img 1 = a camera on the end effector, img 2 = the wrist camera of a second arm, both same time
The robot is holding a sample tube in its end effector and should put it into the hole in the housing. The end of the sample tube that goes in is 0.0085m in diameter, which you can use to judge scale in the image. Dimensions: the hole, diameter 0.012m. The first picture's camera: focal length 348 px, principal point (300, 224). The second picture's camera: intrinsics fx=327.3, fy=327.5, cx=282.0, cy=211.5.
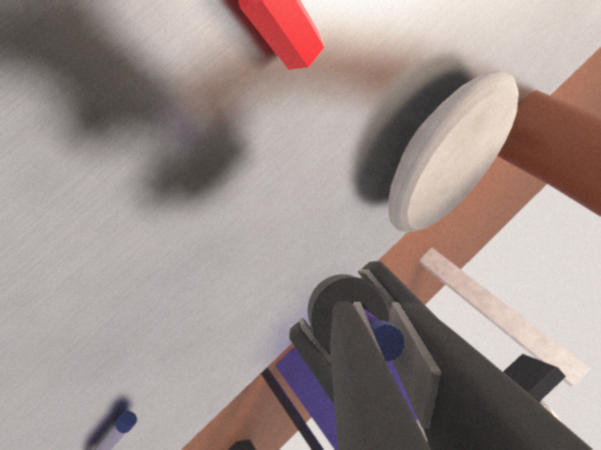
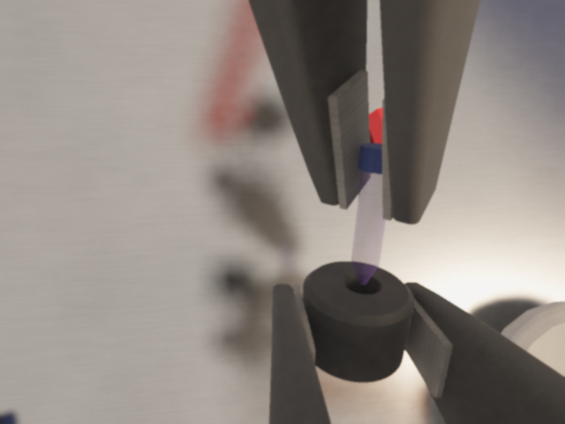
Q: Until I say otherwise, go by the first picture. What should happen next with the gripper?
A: It's lined up and straight, so slide it straight in.
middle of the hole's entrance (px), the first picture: (355, 315)
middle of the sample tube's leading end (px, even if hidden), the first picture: (355, 315)
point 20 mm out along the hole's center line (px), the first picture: (367, 326)
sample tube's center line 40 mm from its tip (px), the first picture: (384, 340)
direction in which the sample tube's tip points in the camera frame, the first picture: [-0.06, 0.07, 1.00]
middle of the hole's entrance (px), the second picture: (362, 283)
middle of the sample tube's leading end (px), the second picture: (362, 282)
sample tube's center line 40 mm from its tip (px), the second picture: (379, 157)
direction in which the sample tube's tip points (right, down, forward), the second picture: [-0.03, 0.94, 0.35]
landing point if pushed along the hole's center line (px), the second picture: (362, 283)
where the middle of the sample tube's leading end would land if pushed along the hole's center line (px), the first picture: (355, 315)
